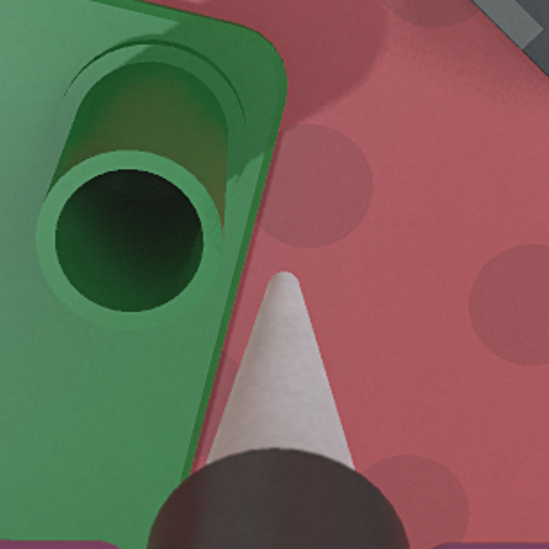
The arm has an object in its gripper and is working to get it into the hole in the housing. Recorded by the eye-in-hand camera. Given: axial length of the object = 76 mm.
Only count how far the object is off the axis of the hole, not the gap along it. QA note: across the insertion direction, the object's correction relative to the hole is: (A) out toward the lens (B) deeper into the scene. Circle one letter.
B

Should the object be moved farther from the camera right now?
Yes

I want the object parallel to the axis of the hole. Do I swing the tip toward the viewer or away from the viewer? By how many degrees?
away, 7°

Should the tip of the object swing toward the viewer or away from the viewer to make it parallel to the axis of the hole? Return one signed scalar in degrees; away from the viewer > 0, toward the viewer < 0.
7
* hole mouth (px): [129, 241]
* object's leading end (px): [283, 285]
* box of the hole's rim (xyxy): [55, 169, 203, 311]
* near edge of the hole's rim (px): [135, 169]
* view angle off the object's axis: 25°
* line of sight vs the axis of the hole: 18°
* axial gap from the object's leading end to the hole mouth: 32 mm
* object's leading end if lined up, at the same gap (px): [104, 361]
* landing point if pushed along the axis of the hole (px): [279, 176]
